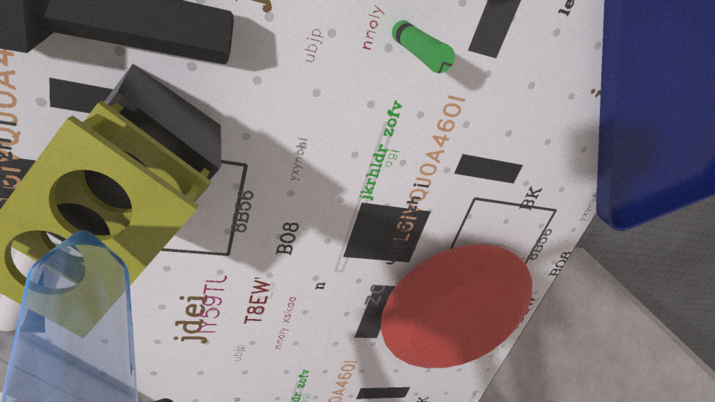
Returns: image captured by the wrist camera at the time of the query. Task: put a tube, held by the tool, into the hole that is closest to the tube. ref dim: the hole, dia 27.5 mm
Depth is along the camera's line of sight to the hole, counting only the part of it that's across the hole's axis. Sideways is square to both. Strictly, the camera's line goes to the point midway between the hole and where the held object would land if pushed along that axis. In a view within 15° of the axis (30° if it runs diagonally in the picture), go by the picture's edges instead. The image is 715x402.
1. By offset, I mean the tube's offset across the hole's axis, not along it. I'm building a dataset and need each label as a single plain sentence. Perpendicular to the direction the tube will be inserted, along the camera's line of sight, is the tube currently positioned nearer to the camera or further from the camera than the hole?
It is positioned further from the camera.

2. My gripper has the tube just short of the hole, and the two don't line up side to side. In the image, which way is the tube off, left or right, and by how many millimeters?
Right, 5 mm

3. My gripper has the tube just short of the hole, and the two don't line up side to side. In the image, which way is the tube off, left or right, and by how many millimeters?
Right, 5 mm

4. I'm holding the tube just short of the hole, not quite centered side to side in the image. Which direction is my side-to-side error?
Rightward.

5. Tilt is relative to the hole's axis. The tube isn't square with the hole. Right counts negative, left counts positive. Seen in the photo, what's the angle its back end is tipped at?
-19°
